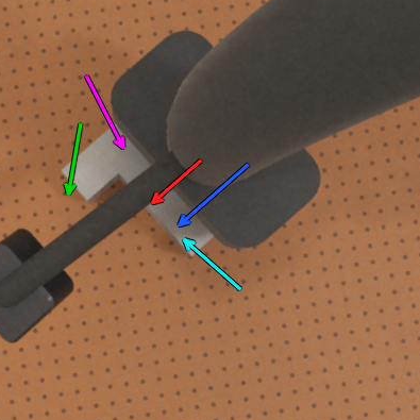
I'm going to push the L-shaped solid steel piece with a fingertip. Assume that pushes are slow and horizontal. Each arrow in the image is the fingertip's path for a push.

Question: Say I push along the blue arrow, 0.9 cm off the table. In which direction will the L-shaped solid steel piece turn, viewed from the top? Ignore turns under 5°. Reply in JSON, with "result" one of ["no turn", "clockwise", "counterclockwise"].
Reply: {"result": "clockwise"}
